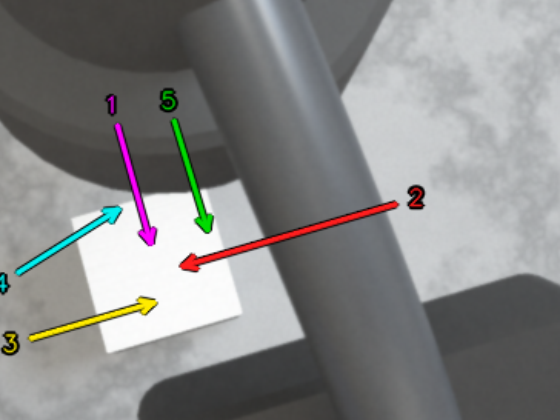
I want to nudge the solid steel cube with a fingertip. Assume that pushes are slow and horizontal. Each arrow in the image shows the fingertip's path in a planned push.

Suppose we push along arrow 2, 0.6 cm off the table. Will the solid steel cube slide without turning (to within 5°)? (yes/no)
yes
